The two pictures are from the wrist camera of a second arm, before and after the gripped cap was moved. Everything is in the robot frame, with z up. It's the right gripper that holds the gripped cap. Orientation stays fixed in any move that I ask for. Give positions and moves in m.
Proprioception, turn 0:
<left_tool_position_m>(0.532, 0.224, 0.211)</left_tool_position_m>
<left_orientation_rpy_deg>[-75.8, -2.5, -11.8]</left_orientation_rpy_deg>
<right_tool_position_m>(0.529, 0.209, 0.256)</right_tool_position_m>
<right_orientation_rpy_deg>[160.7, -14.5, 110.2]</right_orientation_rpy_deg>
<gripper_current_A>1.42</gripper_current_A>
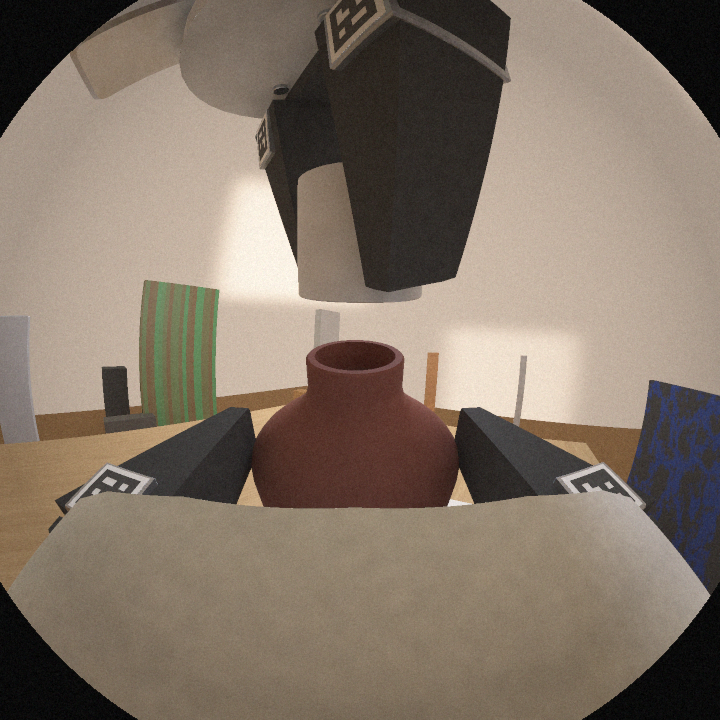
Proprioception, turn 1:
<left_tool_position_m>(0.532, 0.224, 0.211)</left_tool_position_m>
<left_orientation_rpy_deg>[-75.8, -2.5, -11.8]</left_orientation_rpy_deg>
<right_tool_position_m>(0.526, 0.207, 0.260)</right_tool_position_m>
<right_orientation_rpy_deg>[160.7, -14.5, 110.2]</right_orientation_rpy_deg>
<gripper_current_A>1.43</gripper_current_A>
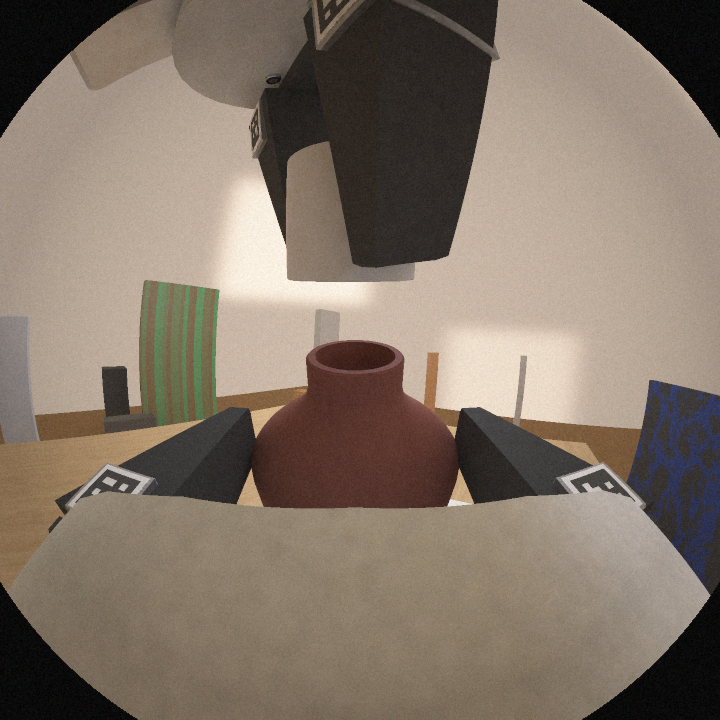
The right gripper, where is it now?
(0.526, 0.207, 0.260)

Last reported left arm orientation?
[-75.8, -2.5, -11.8]

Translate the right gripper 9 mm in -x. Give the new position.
(0.517, 0.207, 0.260)
